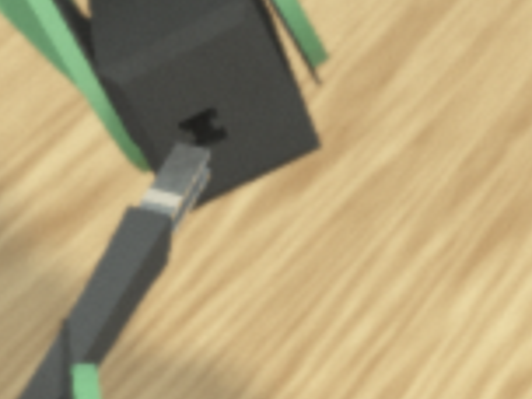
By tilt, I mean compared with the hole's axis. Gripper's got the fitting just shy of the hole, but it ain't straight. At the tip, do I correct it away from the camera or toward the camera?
Away
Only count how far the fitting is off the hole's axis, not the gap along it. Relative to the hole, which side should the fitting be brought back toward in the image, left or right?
Right
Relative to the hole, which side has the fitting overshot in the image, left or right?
Left
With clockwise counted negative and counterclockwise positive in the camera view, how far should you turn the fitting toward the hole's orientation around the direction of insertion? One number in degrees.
+29°
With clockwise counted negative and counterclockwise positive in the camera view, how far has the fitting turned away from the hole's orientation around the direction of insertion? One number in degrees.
-29°
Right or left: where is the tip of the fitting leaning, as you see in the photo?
right
